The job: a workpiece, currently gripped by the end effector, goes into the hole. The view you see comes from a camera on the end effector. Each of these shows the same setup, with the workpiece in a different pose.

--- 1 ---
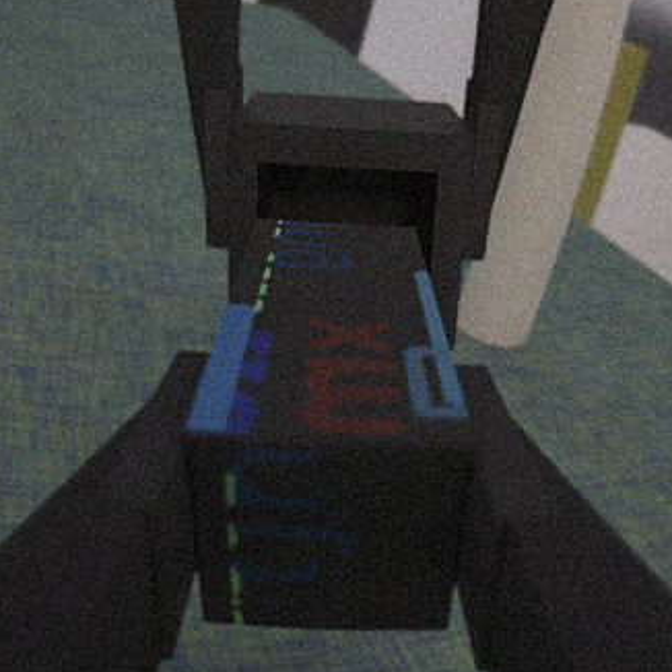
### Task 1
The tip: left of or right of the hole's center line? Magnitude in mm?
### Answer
left, 2 mm

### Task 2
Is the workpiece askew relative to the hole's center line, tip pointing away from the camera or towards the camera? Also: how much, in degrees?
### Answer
0 deg

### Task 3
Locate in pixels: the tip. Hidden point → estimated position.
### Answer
x=332, y=294

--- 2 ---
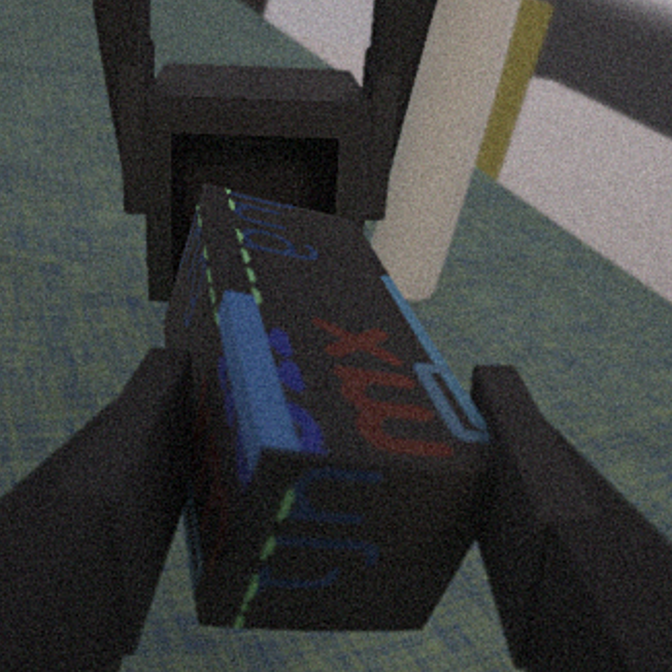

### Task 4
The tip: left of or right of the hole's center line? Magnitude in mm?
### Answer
right, 1 mm

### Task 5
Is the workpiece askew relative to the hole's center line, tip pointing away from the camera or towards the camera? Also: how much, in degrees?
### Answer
towards, 3 deg

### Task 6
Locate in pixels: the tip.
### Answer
x=257, y=271

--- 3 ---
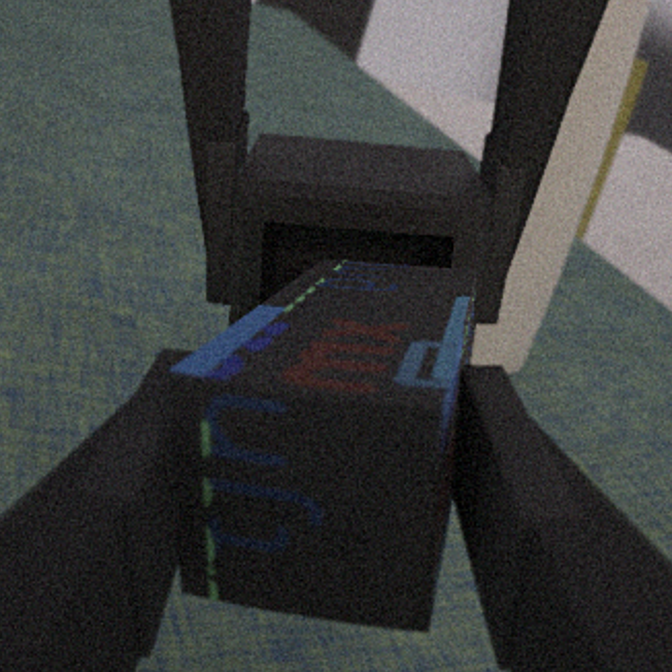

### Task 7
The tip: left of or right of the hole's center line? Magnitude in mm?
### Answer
right, 8 mm

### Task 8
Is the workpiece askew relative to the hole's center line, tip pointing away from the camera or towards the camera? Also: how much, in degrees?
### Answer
away, 11 deg

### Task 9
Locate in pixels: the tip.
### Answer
x=396, y=337

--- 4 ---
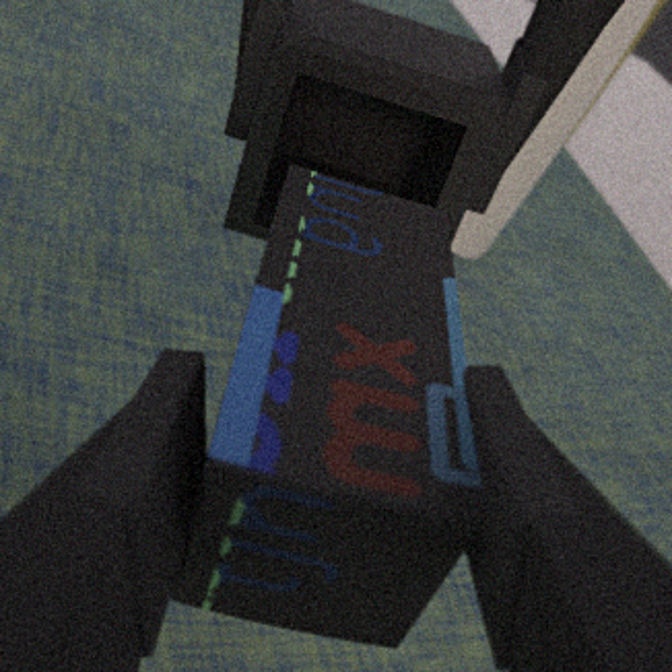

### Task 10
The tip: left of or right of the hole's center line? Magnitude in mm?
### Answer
0 mm

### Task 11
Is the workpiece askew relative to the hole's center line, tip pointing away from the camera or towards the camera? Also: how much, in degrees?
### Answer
0 deg

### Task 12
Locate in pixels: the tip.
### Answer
x=345, y=253

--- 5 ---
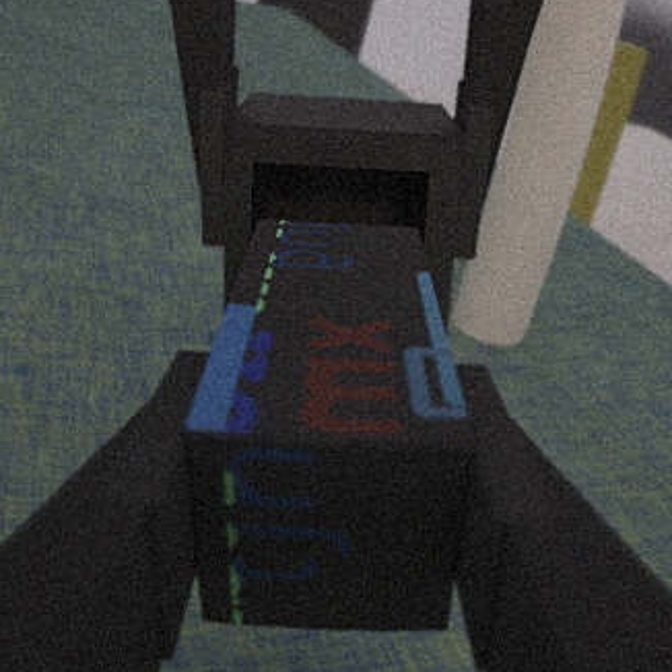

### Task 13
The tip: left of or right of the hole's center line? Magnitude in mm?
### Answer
0 mm

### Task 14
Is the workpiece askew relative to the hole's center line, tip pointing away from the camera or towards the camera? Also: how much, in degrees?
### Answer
0 deg

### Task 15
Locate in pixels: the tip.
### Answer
x=334, y=295

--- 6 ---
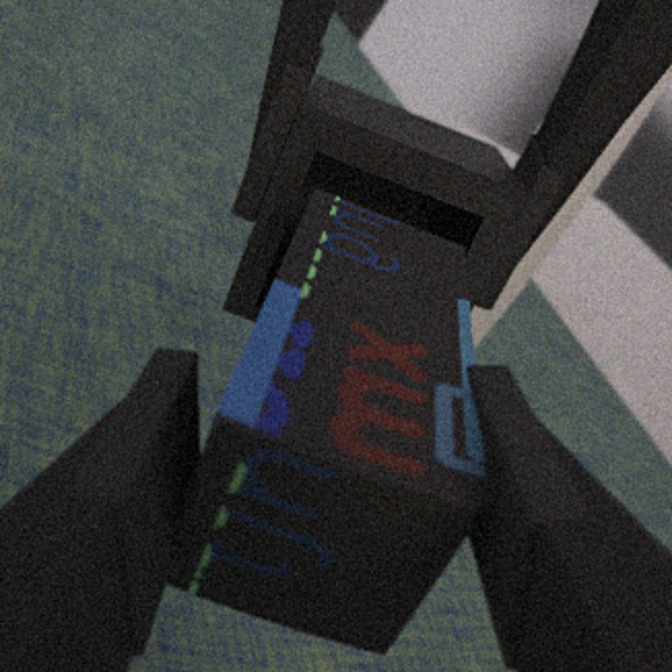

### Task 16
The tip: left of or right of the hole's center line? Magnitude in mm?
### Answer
left, 1 mm

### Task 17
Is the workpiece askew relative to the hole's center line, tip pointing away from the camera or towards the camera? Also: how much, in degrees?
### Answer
towards, 3 deg

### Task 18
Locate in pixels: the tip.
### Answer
x=362, y=282

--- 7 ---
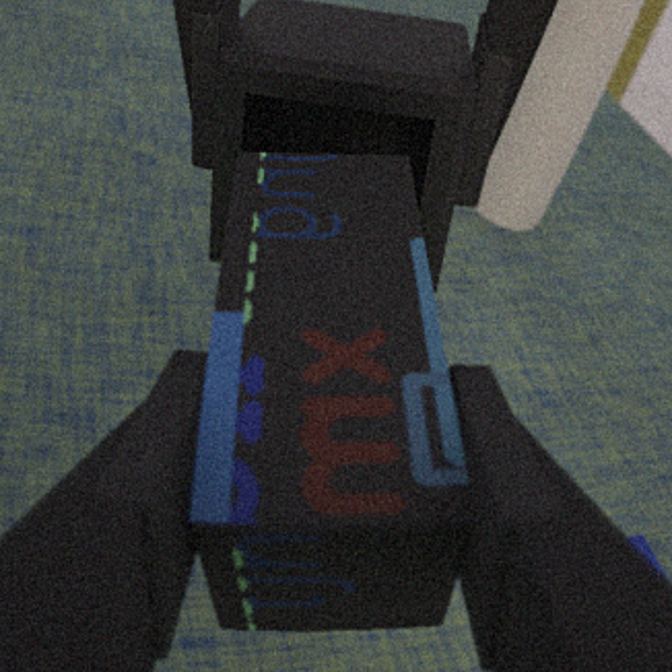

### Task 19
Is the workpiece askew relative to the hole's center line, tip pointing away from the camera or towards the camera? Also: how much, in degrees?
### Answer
towards, 6 deg

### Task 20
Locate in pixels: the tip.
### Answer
x=321, y=219
